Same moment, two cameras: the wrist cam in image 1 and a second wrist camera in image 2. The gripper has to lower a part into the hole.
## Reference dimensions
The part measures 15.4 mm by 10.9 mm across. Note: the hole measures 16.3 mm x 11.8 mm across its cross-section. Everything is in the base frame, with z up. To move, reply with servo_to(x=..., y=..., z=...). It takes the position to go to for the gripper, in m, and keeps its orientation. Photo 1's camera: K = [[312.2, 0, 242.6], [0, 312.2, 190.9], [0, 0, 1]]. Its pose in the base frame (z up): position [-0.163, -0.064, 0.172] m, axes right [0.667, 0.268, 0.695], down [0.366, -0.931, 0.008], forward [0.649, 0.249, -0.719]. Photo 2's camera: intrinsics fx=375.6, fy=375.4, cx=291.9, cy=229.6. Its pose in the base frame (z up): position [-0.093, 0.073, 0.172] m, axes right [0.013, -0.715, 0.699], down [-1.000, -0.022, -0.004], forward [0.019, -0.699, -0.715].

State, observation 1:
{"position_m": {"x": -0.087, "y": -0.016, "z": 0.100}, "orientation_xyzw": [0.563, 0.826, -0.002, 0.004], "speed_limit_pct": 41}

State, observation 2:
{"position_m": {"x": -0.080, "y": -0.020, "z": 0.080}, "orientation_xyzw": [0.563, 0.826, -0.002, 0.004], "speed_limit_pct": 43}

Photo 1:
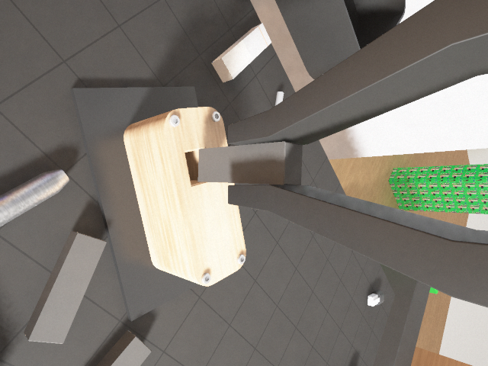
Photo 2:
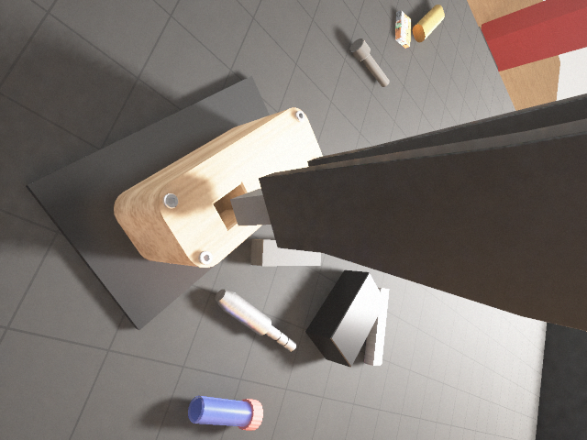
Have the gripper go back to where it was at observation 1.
servo_to(x=-0.087, y=-0.016, z=0.100)
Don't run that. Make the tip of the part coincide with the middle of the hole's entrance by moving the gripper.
servo_to(x=-0.079, y=-0.019, z=0.072)
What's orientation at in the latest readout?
[0.563, 0.826, -0.002, 0.004]
